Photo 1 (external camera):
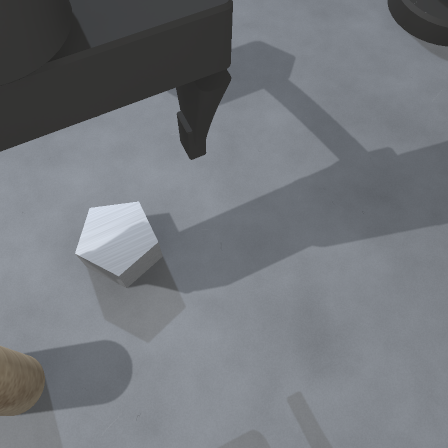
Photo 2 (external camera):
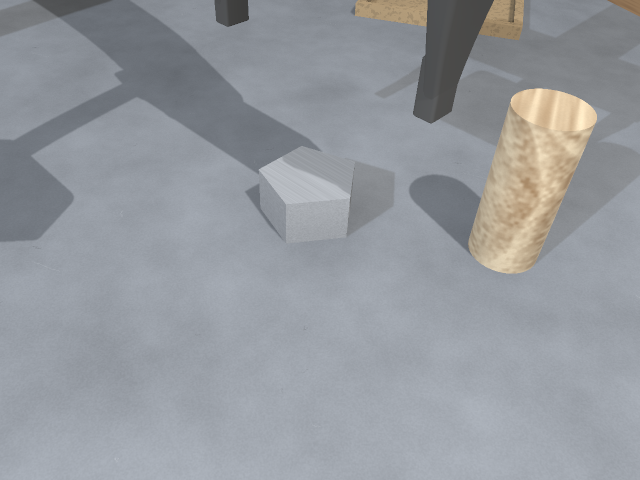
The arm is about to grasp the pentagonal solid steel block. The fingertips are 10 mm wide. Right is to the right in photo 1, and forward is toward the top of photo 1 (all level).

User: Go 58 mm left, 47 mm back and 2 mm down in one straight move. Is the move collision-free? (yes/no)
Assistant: yes
